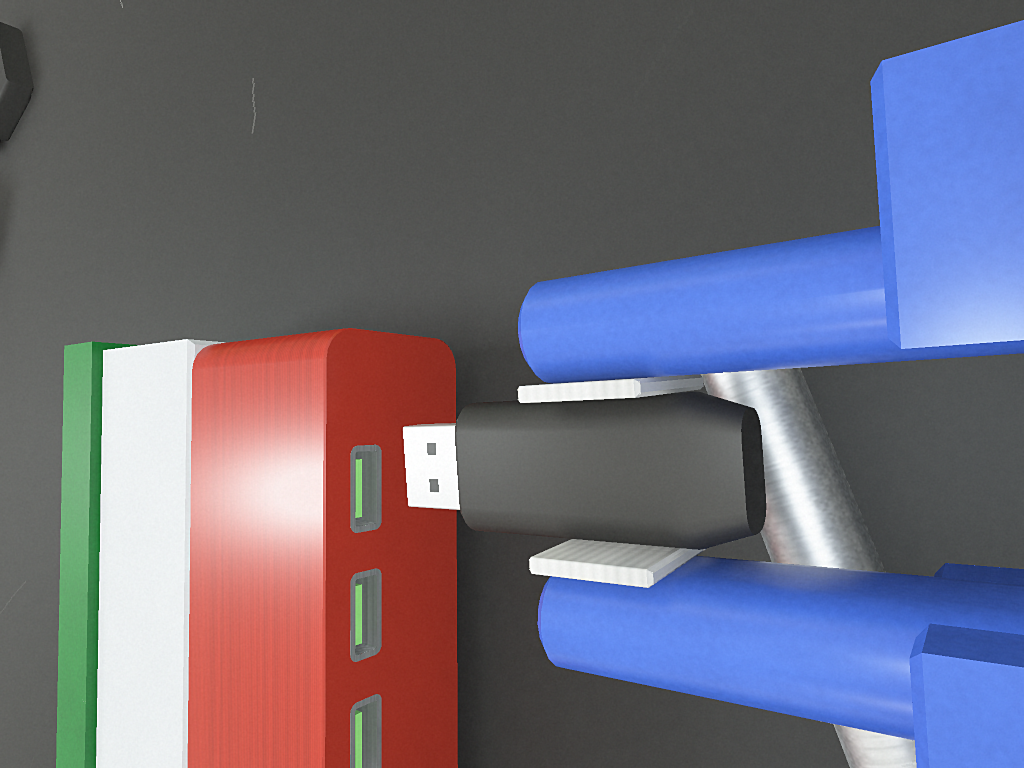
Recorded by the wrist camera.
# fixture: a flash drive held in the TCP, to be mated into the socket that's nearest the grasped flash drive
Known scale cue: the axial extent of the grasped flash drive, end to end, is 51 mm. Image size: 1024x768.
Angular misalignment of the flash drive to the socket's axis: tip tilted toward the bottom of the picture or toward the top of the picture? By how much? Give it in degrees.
Down, 1°
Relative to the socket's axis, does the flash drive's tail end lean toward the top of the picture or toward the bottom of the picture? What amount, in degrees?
Up, 1°
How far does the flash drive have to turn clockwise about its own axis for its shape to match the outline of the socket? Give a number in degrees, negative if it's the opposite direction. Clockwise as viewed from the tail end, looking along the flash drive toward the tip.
+4
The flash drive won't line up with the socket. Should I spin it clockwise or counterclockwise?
Spin it 4° clockwise.
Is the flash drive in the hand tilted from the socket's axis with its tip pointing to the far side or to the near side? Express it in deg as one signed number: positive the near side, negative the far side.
0
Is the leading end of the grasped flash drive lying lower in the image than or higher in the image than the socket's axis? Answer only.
Higher
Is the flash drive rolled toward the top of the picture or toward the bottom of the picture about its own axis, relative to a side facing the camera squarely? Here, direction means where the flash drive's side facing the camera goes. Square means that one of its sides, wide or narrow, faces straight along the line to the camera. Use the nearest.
Down
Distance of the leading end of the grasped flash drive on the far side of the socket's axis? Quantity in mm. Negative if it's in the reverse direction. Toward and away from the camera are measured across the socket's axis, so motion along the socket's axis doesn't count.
-3.6
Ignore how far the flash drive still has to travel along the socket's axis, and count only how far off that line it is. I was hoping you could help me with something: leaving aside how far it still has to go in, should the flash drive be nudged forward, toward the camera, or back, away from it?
back
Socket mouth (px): (366,488)
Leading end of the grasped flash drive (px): (414,464)
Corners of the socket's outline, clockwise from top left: (355,451), (376,450), (376,523), (355,527)
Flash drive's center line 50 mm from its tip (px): (746,470)
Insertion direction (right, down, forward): [-0.81, 0.03, 0.59]
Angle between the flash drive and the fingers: 1°
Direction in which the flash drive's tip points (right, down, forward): [-0.81, 0.06, 0.59]
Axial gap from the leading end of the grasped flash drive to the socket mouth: 14.2 mm
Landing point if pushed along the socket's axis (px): (352,461)
